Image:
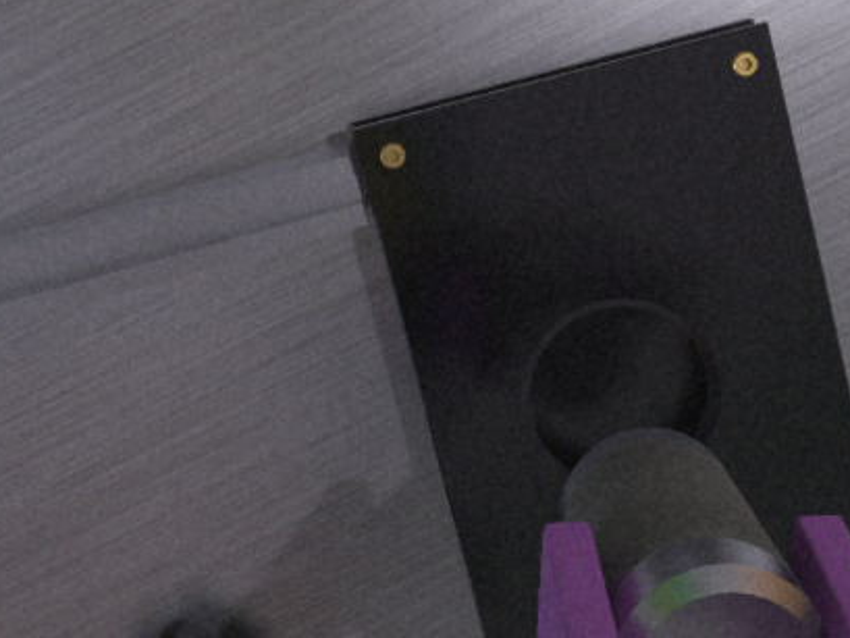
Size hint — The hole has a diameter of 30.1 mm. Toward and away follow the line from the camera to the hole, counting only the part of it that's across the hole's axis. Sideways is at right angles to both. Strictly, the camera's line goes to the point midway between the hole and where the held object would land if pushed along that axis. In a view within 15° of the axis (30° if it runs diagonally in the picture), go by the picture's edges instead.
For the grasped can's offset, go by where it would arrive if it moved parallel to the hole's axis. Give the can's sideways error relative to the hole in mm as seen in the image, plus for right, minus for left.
-5 mm
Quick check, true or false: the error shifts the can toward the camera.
False
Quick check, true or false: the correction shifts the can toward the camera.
True
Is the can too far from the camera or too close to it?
Too far from the camera, by 5 mm.
